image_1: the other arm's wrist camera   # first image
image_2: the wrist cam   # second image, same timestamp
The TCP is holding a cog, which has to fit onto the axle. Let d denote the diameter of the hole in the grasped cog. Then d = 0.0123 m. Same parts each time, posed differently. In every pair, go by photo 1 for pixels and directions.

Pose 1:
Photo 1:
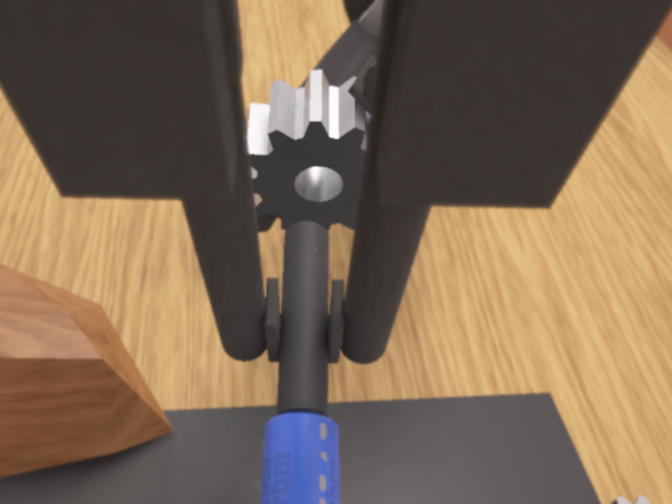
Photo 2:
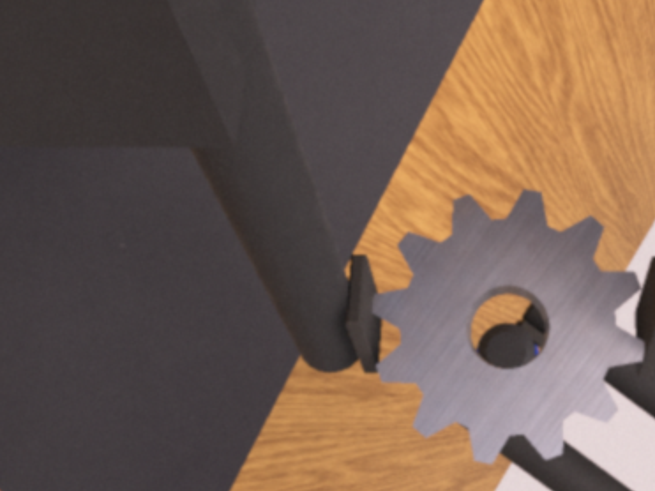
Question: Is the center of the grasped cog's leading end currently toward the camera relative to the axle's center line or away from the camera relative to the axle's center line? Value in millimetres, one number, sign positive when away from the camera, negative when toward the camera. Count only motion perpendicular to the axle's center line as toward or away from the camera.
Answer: 1.6
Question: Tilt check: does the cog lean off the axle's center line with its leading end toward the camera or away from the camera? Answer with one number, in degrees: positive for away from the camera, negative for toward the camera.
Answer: 0
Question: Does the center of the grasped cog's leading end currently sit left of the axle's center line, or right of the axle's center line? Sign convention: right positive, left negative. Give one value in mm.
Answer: 2.7
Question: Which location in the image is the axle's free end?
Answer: [306, 231]
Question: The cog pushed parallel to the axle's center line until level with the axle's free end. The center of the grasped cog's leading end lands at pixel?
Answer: [317, 235]

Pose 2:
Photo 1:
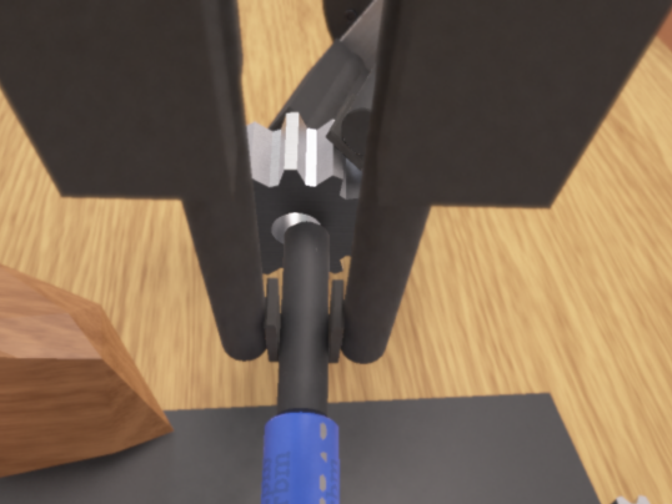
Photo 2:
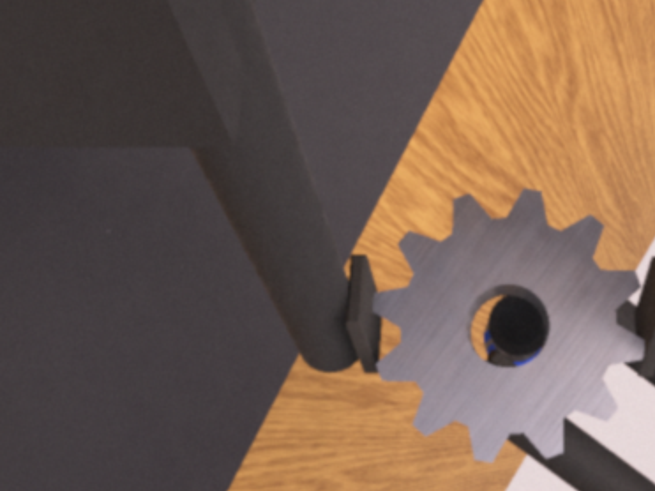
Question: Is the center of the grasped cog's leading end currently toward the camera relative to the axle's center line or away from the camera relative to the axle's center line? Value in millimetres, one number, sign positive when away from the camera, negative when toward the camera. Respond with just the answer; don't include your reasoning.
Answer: 0.7
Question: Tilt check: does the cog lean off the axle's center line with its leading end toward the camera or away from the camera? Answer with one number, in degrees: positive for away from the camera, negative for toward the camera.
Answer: 0
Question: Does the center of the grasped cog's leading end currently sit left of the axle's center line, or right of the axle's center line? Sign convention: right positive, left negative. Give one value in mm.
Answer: -2.4
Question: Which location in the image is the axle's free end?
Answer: [306, 231]
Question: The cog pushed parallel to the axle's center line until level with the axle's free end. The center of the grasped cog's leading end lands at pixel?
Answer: [296, 232]

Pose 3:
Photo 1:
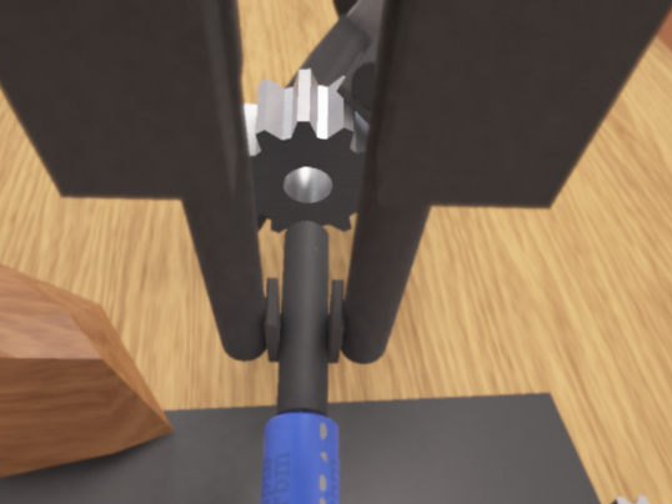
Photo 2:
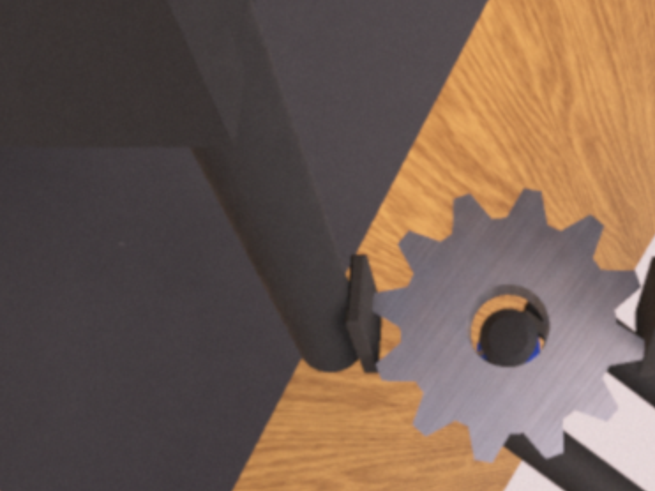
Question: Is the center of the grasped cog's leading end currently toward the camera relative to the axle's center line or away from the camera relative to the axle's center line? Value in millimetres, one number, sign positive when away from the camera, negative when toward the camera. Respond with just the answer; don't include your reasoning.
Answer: 0.0
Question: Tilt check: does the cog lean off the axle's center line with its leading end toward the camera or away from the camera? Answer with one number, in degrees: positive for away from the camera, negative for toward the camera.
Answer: 0
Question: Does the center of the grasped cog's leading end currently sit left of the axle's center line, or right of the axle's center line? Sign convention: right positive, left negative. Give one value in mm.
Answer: 0.0
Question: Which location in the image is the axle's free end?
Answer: [306, 231]
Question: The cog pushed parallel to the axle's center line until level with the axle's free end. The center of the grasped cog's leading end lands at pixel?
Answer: [306, 231]

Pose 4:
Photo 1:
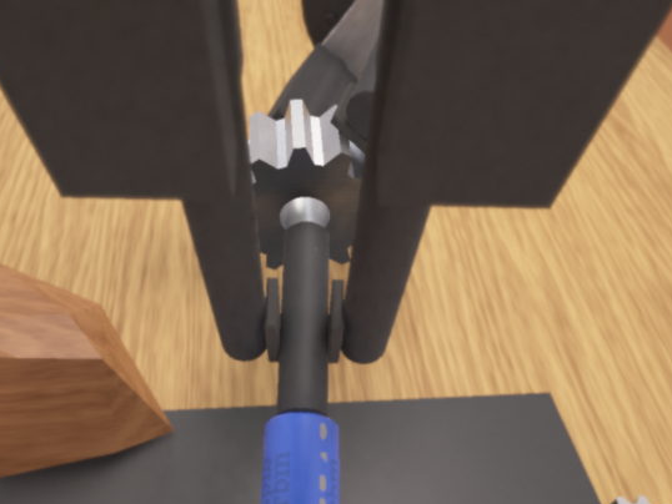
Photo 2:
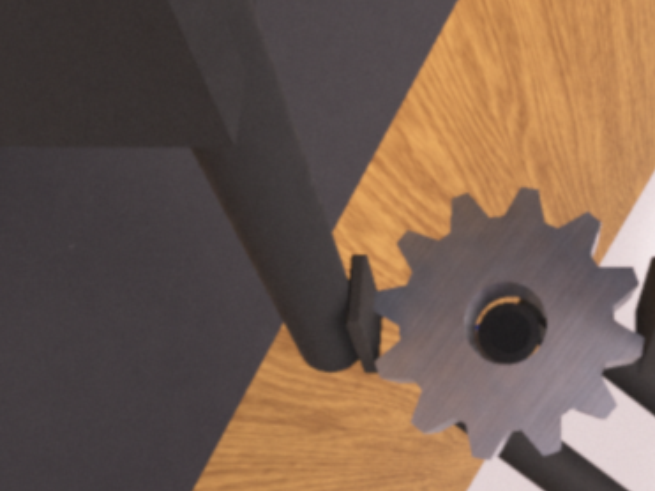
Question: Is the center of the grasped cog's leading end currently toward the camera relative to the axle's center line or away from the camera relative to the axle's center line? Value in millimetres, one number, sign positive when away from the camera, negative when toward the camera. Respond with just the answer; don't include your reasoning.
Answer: -0.4
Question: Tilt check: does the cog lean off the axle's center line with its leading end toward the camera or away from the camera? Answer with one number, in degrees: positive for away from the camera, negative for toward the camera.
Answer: -6
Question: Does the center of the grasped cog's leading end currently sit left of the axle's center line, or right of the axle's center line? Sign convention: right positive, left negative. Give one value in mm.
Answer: -0.6
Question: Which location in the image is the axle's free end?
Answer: [306, 231]
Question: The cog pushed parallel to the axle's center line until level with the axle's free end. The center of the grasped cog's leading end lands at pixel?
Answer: [304, 229]
